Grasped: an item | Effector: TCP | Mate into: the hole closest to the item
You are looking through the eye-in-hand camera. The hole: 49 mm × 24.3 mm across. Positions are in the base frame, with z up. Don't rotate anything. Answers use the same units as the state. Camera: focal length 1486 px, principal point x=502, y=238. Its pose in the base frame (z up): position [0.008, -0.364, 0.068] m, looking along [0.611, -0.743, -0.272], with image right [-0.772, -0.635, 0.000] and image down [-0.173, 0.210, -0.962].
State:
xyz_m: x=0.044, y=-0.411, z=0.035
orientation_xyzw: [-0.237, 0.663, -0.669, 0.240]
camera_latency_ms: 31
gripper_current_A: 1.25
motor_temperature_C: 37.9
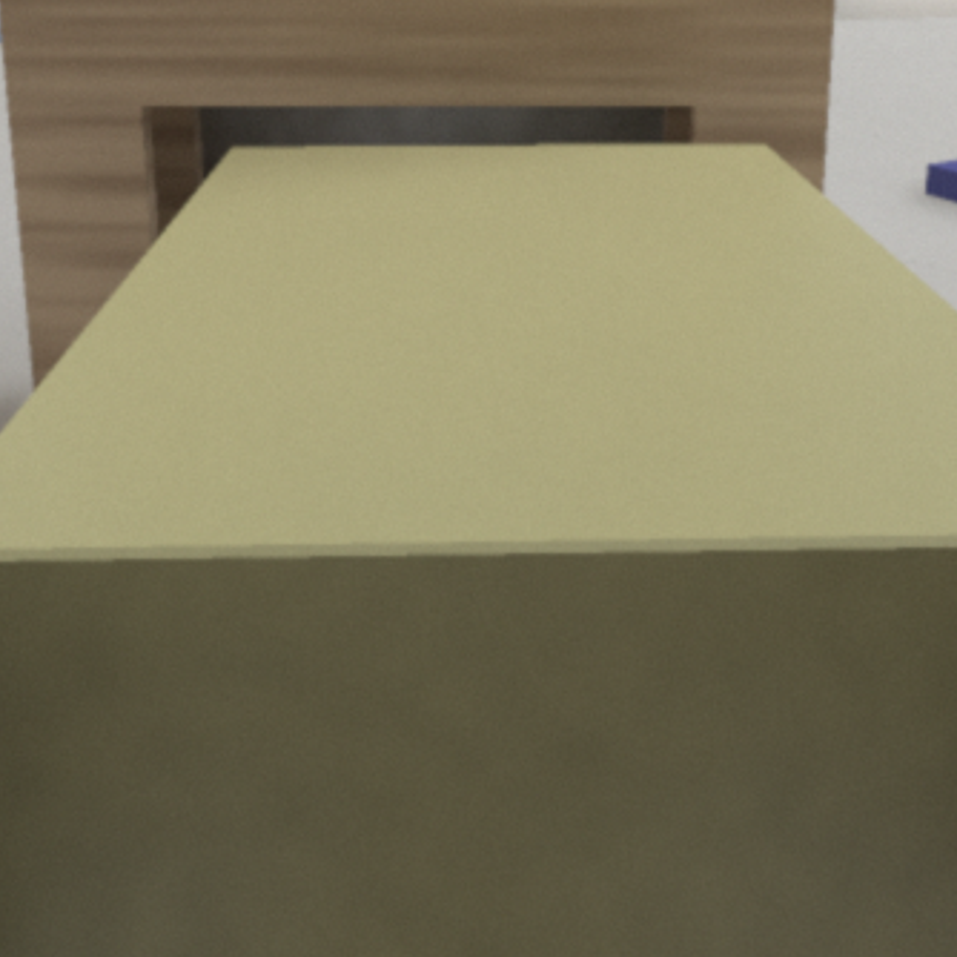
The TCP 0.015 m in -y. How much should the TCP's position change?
x=0.000, y=-0.015, z=0.000
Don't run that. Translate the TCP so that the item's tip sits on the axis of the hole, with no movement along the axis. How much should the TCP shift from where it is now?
x=0.006, y=0.005, z=-0.002
